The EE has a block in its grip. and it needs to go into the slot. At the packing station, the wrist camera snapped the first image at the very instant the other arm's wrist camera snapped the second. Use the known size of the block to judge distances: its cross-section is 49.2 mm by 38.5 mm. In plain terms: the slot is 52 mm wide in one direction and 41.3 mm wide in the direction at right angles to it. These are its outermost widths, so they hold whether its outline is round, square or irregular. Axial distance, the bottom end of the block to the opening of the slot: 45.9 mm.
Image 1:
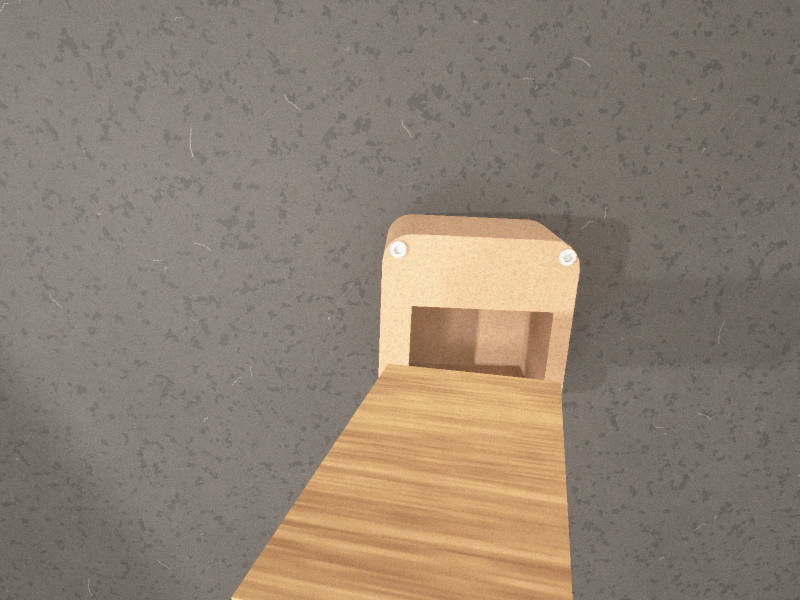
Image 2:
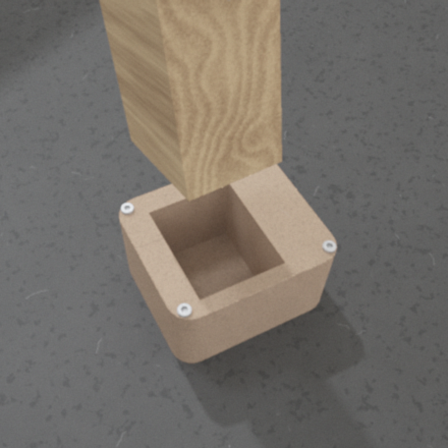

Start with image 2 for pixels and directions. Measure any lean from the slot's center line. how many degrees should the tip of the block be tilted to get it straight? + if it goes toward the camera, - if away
-12°

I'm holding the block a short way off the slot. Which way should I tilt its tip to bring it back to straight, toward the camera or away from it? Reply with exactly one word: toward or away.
away

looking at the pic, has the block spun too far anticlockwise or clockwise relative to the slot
anticlockwise

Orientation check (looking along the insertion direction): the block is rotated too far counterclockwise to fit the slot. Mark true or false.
True

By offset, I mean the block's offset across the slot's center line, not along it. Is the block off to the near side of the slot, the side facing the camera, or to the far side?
far

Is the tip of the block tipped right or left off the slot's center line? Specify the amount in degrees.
Right, 6°

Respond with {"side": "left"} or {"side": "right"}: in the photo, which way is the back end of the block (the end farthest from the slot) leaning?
{"side": "left"}
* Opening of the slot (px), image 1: [477, 360]
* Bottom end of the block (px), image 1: [469, 431]
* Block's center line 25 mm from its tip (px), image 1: [455, 483]
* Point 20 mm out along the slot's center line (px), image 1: [485, 385]
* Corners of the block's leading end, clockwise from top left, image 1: [388, 363], [560, 381], [549, 499], [389, 474]
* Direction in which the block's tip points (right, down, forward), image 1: [0.24, -0.29, 0.93]
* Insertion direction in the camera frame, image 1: [0.00, -0.30, 0.95]
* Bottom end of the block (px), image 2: [203, 151]
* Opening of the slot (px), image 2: [215, 237]
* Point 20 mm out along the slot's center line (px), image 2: [215, 208]
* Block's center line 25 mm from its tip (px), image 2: [195, 89]
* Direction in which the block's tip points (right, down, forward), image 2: [0.11, 0.70, 0.71]
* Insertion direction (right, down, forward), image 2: [0.00, 0.53, 0.85]
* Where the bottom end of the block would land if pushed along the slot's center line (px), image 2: [203, 225]
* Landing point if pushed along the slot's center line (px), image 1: [456, 364]

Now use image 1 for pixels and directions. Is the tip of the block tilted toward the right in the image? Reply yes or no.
yes

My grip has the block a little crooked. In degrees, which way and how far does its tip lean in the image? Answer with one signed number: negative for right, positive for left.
-13°
